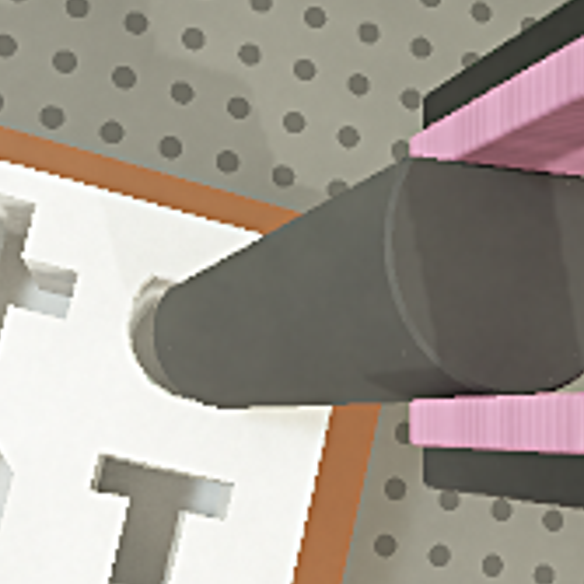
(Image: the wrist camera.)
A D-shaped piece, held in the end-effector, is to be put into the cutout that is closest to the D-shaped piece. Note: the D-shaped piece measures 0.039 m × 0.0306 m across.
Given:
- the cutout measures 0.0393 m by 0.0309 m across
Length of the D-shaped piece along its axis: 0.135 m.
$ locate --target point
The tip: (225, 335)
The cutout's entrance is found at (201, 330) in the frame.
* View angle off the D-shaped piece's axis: 17.3°
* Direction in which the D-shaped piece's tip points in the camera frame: [-0.39, 0.00, 0.92]
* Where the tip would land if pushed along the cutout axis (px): (221, 342)
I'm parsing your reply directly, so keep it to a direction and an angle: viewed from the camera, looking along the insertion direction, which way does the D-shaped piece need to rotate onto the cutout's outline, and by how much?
clockwise 14.4°
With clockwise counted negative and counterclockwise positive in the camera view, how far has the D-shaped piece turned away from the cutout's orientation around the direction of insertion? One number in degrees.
+14.4°
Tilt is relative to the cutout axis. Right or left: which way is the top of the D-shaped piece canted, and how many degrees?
Right, 11.6 degrees
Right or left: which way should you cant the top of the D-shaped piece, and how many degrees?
Left, 11.6 degrees
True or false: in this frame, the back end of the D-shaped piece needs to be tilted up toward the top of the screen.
True
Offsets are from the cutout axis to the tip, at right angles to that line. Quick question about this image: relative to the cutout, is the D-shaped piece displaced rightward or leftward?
It's displaced rightward.
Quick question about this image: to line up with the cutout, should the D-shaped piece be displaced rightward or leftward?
It should be displaced leftward.
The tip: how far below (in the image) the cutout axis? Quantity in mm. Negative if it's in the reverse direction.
3.4
